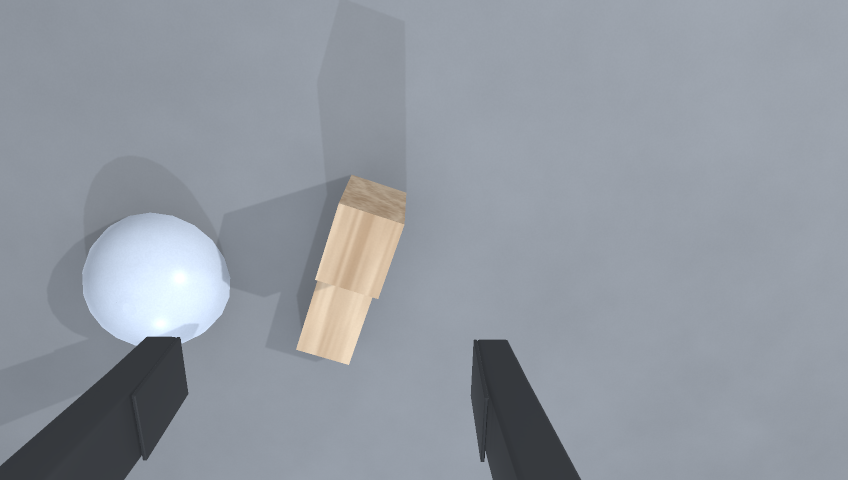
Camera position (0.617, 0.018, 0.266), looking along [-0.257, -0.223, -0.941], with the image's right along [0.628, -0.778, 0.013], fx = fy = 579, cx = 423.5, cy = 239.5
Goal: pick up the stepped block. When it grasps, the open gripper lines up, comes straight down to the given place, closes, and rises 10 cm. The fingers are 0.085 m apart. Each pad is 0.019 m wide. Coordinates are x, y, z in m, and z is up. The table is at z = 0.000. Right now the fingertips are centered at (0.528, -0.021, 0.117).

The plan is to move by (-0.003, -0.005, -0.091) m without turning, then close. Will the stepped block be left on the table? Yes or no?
No

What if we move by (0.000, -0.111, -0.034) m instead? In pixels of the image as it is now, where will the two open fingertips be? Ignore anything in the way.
(462, 470) and (676, 471)

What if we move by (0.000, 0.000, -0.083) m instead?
(257, 261) and (454, 263)

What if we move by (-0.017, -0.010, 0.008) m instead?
(172, 438) and (462, 440)

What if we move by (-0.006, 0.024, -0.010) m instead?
(118, 320) and (397, 322)

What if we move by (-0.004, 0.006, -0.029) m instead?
(195, 319) and (443, 321)

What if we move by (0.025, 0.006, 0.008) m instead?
(202, 306) and (516, 309)

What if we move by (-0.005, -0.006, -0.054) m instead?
(245, 307) and (464, 309)

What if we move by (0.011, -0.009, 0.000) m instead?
(230, 358) and (518, 360)
